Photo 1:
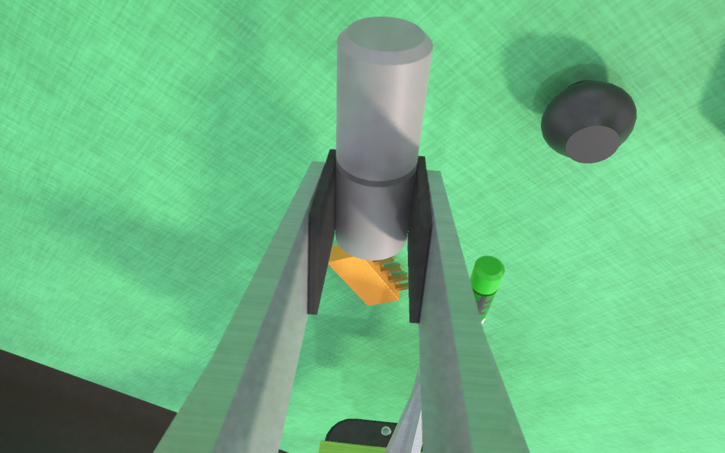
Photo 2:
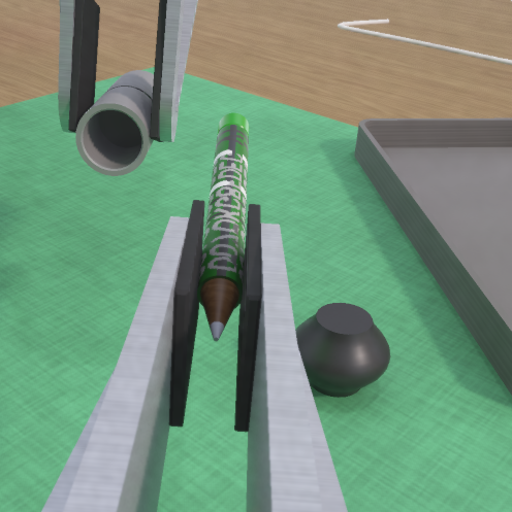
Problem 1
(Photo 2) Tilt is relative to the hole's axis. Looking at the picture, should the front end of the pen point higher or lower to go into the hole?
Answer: lower

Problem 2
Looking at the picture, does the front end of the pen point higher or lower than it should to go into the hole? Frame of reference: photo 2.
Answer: higher

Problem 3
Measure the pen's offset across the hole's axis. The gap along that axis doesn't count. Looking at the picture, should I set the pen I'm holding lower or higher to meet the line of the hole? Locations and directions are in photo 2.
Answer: lower

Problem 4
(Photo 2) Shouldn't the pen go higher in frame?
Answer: No

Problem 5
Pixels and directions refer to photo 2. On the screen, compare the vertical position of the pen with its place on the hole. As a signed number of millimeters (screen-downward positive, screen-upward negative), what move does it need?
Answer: +4 mm

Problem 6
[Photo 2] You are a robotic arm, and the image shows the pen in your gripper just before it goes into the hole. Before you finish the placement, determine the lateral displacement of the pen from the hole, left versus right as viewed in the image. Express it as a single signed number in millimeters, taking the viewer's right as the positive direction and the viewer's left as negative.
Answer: +30 mm
